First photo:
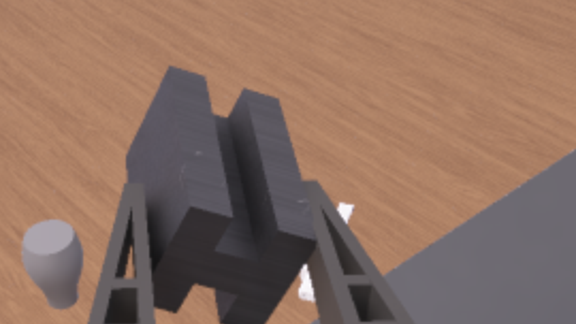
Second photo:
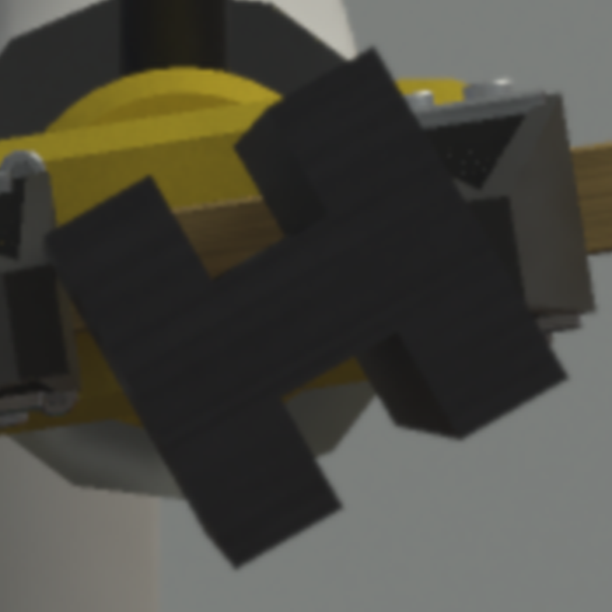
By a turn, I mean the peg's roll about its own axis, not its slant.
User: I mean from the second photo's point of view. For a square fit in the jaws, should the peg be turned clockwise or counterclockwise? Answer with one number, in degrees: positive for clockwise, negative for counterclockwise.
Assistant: 21.2
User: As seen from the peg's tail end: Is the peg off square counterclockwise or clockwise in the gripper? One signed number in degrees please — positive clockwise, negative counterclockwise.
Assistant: 21.2
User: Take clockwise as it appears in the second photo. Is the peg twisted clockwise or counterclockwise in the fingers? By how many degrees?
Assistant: Counterclockwise, 21.2°
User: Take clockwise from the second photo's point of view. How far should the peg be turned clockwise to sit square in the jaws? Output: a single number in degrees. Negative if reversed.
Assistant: 21.2
